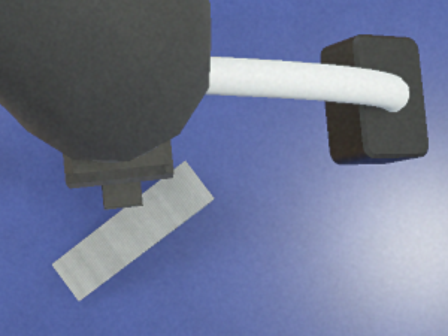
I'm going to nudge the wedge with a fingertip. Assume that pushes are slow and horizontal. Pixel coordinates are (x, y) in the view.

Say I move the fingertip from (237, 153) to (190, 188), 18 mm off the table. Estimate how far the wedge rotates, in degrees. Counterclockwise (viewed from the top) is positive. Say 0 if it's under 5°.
0
